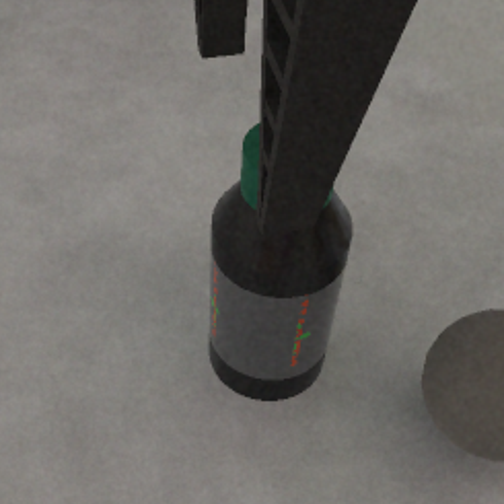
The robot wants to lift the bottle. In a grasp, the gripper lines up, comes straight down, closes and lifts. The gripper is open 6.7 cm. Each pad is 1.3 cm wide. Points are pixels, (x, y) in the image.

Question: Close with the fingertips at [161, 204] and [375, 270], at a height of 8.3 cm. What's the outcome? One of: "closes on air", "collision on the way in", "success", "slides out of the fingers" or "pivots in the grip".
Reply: slides out of the fingers
